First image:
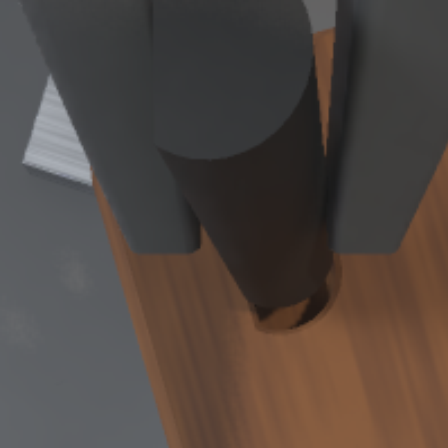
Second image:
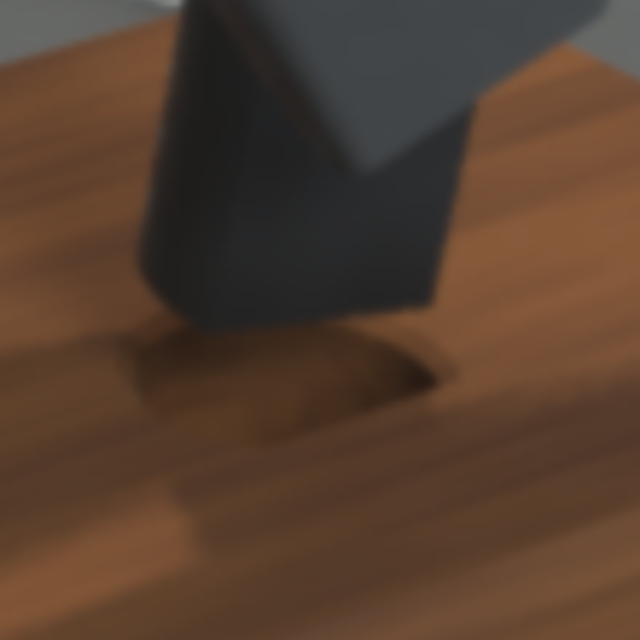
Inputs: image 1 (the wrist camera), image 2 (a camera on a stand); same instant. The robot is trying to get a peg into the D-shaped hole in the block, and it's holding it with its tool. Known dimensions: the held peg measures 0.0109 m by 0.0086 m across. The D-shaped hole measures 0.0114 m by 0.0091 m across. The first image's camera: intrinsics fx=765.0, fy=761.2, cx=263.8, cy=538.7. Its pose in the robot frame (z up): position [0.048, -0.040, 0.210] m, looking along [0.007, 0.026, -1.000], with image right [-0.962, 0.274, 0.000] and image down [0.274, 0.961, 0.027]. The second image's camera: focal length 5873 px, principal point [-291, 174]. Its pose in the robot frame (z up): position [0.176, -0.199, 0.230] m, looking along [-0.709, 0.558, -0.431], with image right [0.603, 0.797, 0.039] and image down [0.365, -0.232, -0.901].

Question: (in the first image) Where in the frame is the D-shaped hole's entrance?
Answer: [279, 272]
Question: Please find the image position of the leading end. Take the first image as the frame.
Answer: [277, 251]
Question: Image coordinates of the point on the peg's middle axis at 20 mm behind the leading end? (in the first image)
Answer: [247, 162]
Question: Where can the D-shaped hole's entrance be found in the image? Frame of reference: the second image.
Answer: [288, 371]
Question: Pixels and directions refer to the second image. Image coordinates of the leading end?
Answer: [285, 275]
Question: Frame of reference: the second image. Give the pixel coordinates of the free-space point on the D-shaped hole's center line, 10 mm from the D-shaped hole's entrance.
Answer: [311, 124]
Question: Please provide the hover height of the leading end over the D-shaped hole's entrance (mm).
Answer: 4
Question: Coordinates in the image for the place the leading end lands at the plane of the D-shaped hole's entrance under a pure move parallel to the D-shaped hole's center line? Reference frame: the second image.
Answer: [275, 378]
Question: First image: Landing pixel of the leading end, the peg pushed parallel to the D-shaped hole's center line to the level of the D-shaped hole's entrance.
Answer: [276, 265]
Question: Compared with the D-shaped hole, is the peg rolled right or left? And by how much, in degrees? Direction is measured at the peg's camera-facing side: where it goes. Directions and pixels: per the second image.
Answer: 16° left
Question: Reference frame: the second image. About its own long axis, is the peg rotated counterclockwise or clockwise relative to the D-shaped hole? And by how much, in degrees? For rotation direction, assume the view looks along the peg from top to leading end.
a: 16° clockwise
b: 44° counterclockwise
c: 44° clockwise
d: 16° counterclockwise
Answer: a
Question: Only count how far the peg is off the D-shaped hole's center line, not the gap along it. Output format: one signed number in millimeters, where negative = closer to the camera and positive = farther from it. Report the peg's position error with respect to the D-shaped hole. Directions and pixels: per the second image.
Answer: -1
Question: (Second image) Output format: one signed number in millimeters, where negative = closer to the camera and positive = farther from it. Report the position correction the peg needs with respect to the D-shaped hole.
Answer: 1
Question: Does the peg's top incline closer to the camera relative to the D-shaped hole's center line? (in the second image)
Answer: yes
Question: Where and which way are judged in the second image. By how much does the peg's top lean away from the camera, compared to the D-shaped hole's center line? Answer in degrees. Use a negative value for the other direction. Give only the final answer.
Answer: -5
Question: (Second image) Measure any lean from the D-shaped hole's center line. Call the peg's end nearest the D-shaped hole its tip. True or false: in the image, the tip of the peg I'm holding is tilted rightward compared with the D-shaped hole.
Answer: False
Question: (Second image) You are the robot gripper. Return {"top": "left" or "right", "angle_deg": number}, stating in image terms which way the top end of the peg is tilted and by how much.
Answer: {"top": "right", "angle_deg": 5}
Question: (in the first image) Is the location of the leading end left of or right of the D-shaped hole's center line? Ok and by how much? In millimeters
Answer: 0 mm
